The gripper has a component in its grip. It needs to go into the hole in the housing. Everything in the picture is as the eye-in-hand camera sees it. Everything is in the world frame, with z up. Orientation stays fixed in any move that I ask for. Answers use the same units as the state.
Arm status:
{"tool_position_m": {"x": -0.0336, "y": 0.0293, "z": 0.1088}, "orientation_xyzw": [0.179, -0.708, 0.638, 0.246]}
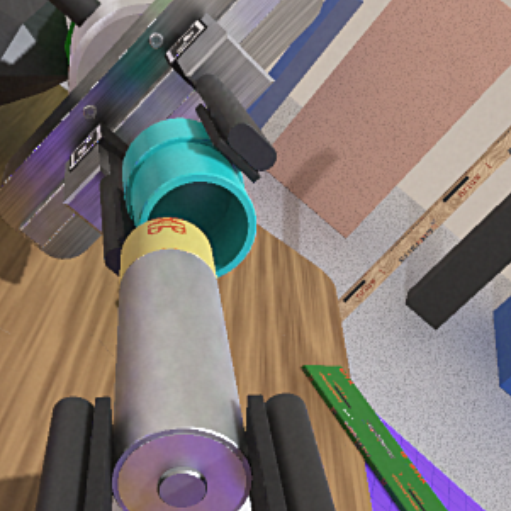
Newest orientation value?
[0.179, -0.708, 0.638, 0.246]
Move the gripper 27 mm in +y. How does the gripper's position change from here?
{"x": 0.0000, "y": 0.0270, "z": 0.0000}
